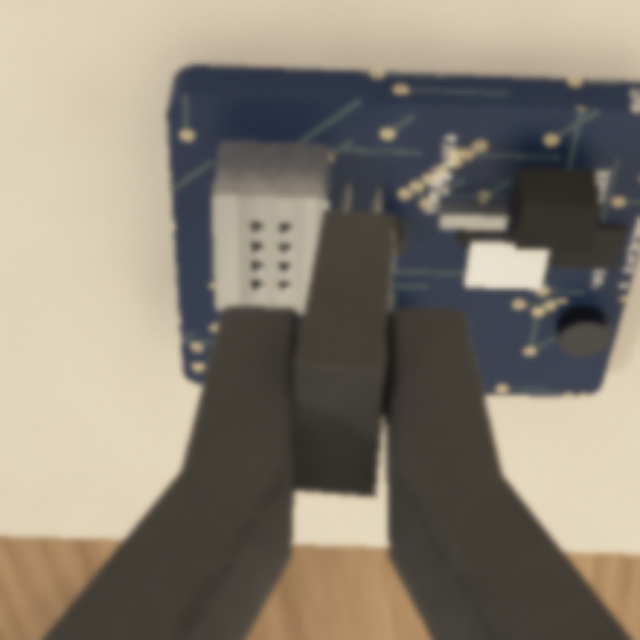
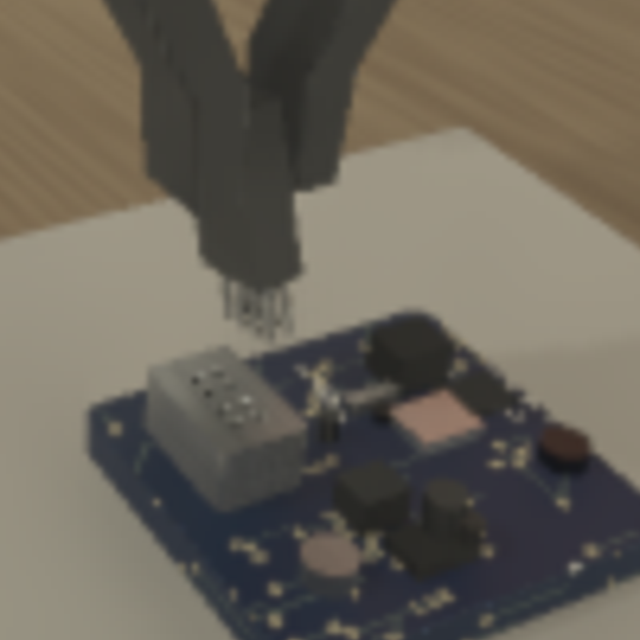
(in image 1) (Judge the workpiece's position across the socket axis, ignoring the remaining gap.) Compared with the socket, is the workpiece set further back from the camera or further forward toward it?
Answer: Further forward
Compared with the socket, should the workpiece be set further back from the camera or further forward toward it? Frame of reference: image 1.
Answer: Further back
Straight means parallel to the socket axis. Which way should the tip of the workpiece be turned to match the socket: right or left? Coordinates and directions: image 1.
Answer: Left
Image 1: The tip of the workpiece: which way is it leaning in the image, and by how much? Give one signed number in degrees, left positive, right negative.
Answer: -5°
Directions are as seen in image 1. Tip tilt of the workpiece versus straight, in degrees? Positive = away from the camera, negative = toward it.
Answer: +14°
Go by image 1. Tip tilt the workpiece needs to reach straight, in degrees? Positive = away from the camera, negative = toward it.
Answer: -14°
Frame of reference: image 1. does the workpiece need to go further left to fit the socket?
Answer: yes
